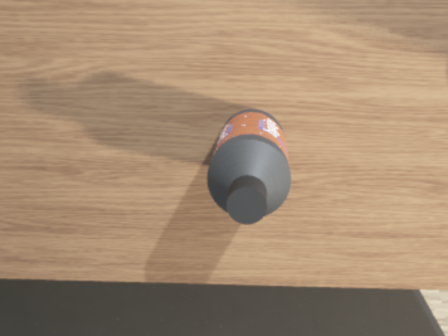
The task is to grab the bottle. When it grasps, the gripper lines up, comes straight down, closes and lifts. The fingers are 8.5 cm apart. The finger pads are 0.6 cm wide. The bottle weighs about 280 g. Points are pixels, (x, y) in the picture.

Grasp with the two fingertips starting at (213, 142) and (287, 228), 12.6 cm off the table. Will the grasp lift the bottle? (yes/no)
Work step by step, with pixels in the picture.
Way in: clear.
The fingers overlap it by 2.1 cm from their tips.
Width at the pads: 2.6 cm
Once gripped, the pads press on it about 10° from head-on.
Weight: about 280 g
Center of mass: (250, 162), 0.5 cm horizontally from the middle of where it's gripped
The pads can hold that.
Answer: yes
